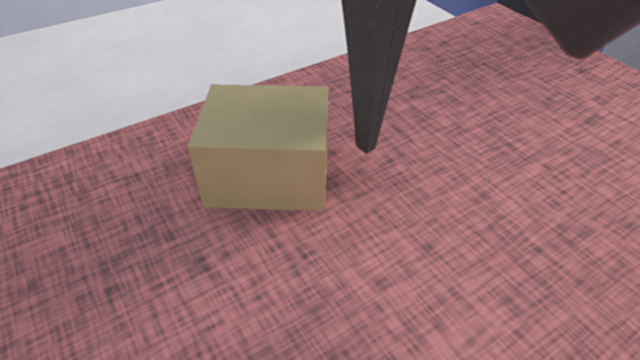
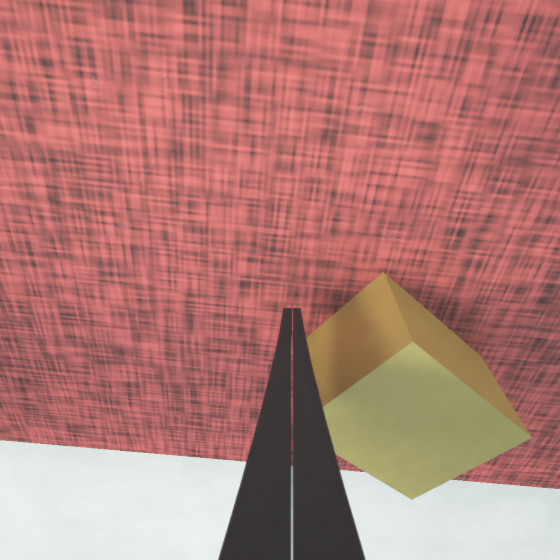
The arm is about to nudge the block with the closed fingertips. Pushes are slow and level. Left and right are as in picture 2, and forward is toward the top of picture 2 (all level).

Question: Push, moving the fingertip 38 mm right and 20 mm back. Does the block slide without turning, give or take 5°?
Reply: No

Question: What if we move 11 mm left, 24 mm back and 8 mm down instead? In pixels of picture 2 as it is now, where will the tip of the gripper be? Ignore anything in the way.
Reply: (260, 354)

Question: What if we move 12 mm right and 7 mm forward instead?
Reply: (329, 298)

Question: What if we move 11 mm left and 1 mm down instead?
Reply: (260, 313)
